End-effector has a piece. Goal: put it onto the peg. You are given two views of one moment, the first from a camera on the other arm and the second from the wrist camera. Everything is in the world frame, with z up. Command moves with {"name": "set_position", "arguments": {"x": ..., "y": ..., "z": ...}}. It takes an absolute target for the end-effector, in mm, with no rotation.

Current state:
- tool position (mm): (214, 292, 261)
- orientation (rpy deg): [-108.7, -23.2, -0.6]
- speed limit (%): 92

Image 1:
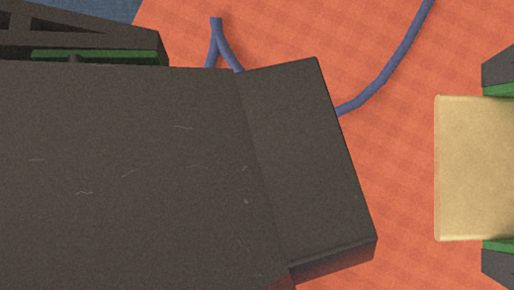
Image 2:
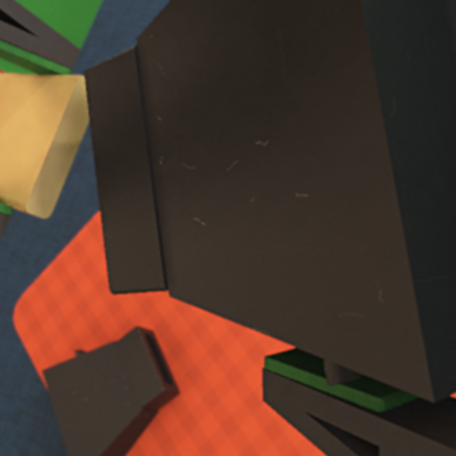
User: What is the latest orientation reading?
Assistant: [-108.7, -23.2, -0.6]
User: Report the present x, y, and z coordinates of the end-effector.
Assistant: (214, 292, 261)
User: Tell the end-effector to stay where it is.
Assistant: {"name": "set_position", "arguments": {"x": 214, "y": 292, "z": 261}}
